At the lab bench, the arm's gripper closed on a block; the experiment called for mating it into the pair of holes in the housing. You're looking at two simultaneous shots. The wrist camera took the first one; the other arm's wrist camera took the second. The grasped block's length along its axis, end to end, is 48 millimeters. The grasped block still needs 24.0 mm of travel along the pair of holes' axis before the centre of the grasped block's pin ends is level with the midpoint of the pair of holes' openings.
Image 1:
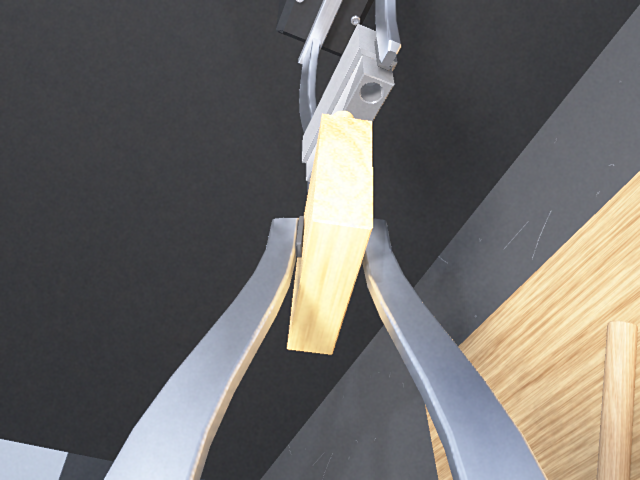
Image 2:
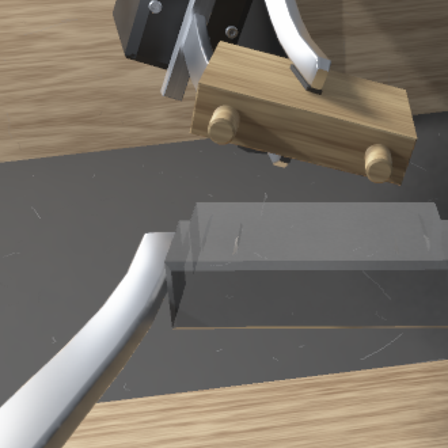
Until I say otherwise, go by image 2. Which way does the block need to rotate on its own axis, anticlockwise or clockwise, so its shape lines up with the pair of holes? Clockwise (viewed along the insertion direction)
Clockwise
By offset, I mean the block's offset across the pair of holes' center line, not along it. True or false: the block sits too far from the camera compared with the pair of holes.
False
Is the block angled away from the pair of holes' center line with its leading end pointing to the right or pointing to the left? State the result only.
Left
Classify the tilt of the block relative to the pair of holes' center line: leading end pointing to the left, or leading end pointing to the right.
Left
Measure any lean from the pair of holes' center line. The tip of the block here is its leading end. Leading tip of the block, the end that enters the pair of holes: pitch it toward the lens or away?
Toward the lens
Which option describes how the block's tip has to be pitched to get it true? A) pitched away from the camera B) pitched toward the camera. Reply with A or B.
B
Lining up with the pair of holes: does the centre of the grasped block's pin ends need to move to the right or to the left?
Right
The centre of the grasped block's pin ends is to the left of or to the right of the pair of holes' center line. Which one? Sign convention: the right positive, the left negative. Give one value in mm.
-3.5
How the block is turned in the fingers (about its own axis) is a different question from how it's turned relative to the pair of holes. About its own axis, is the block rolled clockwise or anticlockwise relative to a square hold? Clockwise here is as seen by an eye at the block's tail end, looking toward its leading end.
Clockwise
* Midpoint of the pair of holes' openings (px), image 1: (346, 137)
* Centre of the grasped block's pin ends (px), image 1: (332, 169)
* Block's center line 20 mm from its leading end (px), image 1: (329, 216)
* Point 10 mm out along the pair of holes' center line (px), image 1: (347, 155)
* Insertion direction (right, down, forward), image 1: [0.01, -0.74, 0.67]
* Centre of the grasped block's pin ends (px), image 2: (301, 152)
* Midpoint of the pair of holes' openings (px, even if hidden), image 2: (315, 225)
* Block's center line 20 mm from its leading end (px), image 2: (304, 121)
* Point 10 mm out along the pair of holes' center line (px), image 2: (315, 205)
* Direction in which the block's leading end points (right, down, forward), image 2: [-0.02, 0.53, -0.85]
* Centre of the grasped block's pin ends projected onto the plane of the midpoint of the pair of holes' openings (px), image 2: (299, 193)
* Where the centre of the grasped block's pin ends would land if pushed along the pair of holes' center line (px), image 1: (331, 123)
